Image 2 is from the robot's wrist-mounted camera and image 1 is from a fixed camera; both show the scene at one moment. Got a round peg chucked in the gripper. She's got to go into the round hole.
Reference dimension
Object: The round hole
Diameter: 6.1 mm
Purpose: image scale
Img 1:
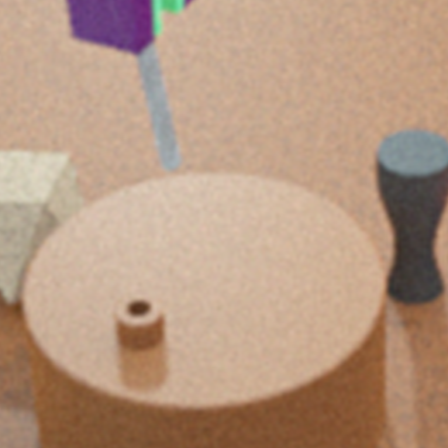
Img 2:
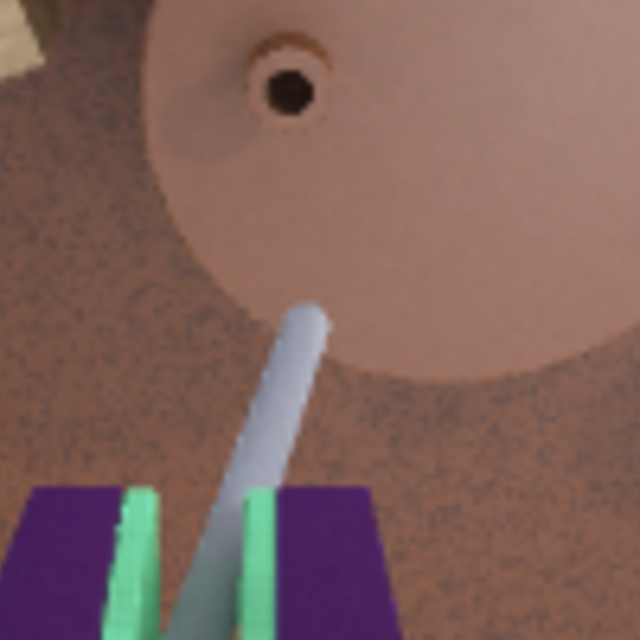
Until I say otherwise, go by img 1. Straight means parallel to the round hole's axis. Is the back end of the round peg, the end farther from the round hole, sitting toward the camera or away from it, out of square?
Toward the camera
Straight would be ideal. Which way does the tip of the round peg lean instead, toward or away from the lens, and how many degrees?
Away from the lens, 7°
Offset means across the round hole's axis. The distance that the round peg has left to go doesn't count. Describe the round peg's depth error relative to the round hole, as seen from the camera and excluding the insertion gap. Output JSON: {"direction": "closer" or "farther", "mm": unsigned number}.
{"direction": "closer", "mm": 3.8}
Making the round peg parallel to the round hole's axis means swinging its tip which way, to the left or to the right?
left
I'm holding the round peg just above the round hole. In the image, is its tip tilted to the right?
Yes
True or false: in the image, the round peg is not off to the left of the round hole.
True
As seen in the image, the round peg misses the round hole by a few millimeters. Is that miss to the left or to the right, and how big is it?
To the right, 9.4 mm
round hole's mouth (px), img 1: (138, 308)
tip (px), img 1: (171, 164)
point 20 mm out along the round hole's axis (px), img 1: (133, 237)
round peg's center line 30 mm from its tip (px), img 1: (147, 59)
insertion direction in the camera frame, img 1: [0.02, 0.84, 0.54]
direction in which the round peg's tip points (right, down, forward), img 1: [0.13, 0.75, 0.64]
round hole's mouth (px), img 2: (288, 92)
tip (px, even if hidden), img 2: (307, 321)
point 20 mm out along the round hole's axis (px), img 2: (289, 150)
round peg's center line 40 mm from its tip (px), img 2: (230, 545)
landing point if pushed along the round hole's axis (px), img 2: (302, 168)
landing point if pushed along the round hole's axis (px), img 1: (182, 316)
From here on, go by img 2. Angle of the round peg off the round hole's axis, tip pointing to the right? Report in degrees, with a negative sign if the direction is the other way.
9
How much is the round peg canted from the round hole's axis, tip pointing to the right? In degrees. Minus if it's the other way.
9
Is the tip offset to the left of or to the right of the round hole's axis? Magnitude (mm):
right, 1.5 mm
